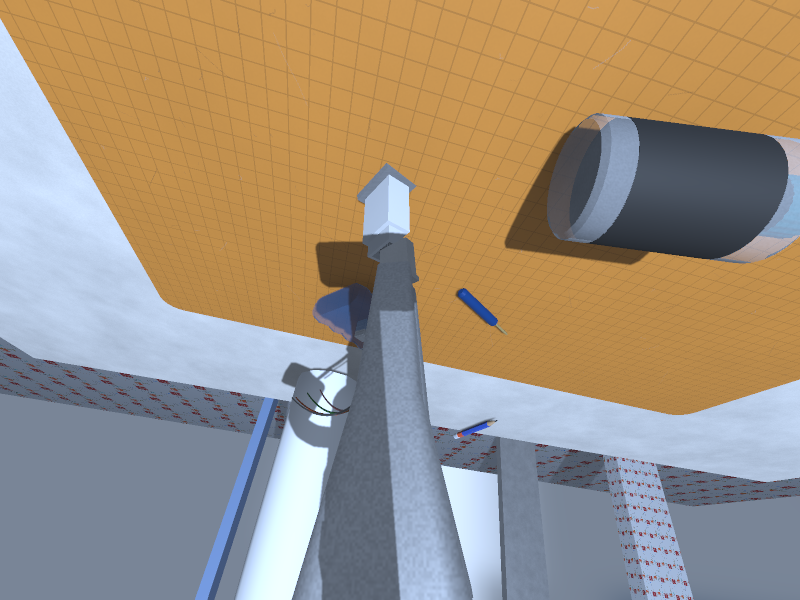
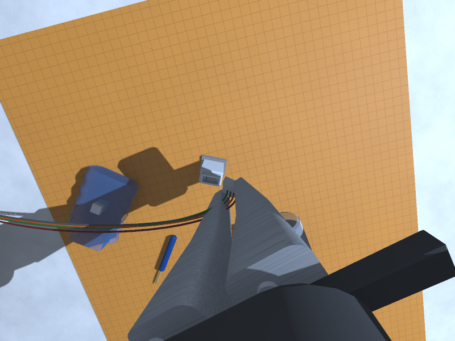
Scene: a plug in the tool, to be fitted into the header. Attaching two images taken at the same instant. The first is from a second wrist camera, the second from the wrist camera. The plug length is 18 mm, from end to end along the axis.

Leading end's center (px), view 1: (396, 246)
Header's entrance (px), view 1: (385, 251)
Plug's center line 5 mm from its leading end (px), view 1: (397, 256)
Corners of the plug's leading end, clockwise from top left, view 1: (379, 250), (405, 236), (413, 242), (387, 255)
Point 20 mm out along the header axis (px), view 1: (384, 289)
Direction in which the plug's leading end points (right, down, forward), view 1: [-0.06, -0.88, 0.48]
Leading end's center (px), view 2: (231, 181)
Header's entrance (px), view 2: (210, 180)
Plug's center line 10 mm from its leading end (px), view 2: (231, 187)
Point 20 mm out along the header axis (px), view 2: (208, 190)
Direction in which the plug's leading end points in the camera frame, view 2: [0.00, -0.39, 0.92]
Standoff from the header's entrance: 0.011 m
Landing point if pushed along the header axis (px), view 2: (231, 176)
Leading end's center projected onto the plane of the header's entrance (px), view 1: (396, 225)
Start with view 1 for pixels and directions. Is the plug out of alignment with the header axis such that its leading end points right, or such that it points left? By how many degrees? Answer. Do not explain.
3 degrees left
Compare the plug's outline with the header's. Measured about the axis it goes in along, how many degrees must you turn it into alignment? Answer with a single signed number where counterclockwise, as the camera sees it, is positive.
+14 degrees
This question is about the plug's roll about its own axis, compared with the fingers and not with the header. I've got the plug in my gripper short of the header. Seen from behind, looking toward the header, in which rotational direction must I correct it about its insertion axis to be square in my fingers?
Clockwise
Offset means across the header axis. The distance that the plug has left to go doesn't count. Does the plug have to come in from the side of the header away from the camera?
No
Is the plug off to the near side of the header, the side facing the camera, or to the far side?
near
